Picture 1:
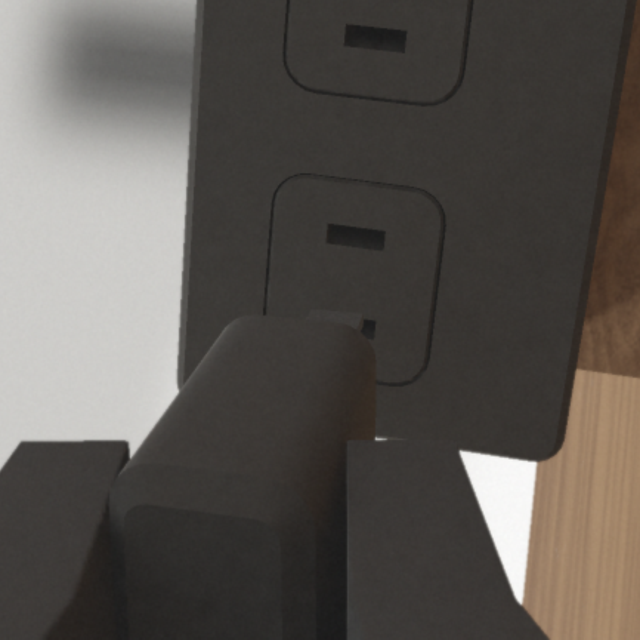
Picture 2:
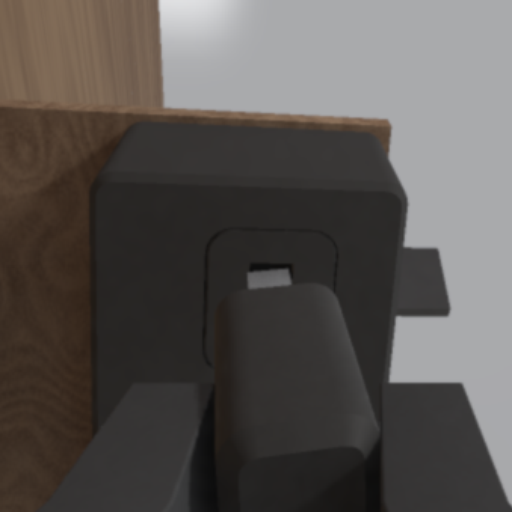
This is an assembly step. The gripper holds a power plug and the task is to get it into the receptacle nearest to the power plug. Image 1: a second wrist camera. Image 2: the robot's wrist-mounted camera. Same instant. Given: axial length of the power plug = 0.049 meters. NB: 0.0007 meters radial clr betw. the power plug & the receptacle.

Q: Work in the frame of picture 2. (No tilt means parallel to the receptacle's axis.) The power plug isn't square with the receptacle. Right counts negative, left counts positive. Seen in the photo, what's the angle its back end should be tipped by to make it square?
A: 4°
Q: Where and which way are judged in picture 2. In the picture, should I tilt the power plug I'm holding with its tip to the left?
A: No
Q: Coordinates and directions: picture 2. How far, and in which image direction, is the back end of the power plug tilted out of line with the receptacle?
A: 4° to the right
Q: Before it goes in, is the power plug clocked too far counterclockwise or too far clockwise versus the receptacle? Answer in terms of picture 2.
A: counterclockwise
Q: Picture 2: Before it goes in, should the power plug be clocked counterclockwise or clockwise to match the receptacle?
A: clockwise
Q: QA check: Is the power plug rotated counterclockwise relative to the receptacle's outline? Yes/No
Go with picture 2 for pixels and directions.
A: Yes
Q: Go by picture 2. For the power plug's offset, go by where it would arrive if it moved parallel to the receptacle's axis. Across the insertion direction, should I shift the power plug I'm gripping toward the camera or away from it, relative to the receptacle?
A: I should shift it away from the camera.
